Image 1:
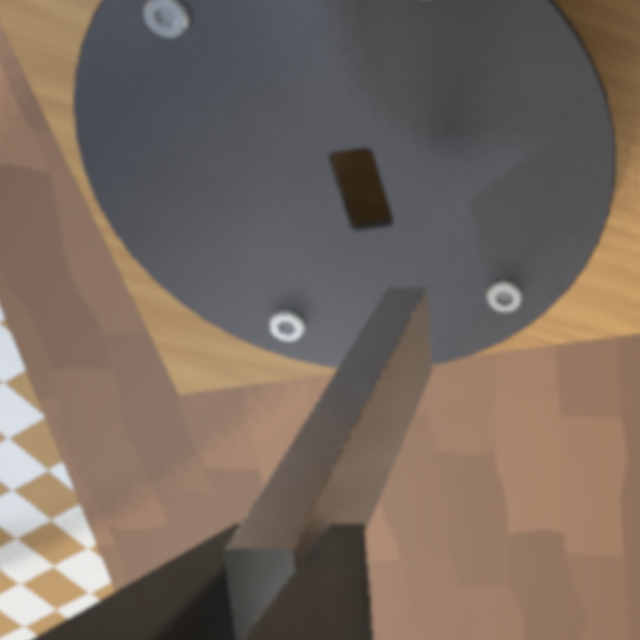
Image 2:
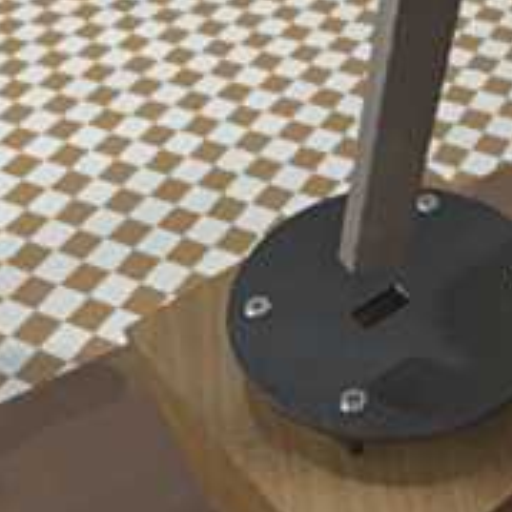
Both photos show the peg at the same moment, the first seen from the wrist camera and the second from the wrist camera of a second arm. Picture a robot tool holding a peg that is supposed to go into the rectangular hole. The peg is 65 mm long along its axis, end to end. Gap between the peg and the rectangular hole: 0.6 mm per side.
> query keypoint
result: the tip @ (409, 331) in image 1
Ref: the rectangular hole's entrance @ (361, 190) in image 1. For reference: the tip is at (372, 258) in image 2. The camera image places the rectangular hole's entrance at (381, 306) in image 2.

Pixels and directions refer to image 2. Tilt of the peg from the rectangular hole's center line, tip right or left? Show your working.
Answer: Tip at (372, 258)
30 mm back along its center line: (398, 117)
If it were straight, that would be at (359, 131)
The difference has a component of 40.8 px right
At about 5.9 px/mm, that's 40.8 / 5.9 = 6.9 mm
Its tail end leans asin(6.9 / 30) = 13° that way, so its tip points left
=> Left
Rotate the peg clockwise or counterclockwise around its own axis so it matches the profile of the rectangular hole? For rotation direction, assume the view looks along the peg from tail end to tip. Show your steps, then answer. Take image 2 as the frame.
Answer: Across its tip, its midline runs from (344, 264) to (398, 253)
Matched to the rectangular hole, that would run from (347, 267) to (395, 250)
So it's rolled about 8° clockwise
=> Counterclockwise
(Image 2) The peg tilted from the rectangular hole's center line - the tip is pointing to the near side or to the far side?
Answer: Near side
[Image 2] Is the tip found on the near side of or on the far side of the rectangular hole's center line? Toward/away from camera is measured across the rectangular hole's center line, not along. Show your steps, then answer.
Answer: Image 2: tip at (372, 258), rectangular hole at (381, 306)
Image 1: tip at (409, 331), rectangular hole at (361, 190)
Let g be the gap along the axis, d the offset away from image 2's camera, and s the offset to the right in image 2
s ≈ -0.9 mm
In image 2 it looks 9.5 mm out along the axis: 0.66 g + 0.75 d = 9.5
In image 1 it looks 11.6 mm across the axis (right is positive): -1.0 d + 0.09 s = 11.6
Solving: g = 27.7 mm, d = -11.7 mm
=> Near side
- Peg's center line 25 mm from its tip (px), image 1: (370, 408)
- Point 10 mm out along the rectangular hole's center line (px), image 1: (350, 224)
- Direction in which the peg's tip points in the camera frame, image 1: [0.00, -0.33, 0.94]
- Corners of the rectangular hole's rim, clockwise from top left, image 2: (349, 313), (394, 284), (412, 299), (367, 329)
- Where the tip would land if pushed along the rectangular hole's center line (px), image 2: (380, 346)
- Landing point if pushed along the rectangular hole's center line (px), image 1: (431, 224)
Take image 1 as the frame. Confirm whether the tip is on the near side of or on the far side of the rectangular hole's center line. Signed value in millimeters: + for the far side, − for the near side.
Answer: +2.6
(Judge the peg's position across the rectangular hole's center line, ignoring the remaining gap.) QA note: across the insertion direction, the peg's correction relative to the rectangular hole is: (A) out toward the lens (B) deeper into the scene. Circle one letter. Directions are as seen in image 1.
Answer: A
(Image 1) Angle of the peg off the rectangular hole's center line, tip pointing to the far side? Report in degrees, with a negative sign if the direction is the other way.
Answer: +15
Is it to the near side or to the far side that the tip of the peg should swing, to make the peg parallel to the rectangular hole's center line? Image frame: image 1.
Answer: Near side
